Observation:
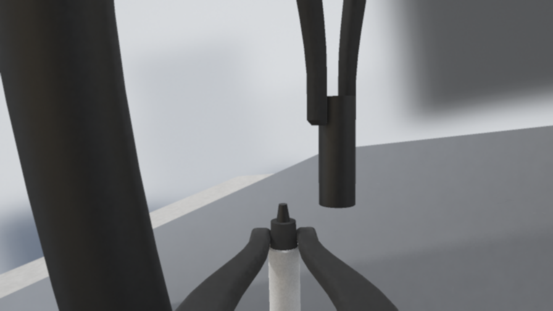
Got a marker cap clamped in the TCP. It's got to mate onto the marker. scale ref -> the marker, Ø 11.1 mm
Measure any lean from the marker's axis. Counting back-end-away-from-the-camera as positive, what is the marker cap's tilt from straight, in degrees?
3 degrees

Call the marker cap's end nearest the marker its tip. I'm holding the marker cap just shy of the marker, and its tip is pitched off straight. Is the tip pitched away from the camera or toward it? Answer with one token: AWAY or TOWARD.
TOWARD

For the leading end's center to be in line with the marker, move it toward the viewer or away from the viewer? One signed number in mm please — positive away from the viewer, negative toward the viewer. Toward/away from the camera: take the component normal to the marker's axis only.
2.7

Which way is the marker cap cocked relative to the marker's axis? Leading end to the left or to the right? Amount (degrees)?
0°
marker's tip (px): (282, 204)
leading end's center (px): (337, 204)
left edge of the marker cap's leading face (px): (318, 204)
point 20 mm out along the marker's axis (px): (281, 153)

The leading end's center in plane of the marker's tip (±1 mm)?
yes
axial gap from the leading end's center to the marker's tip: 0.5 mm
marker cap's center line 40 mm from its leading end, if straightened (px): (336, 99)
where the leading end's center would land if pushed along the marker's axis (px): (337, 205)
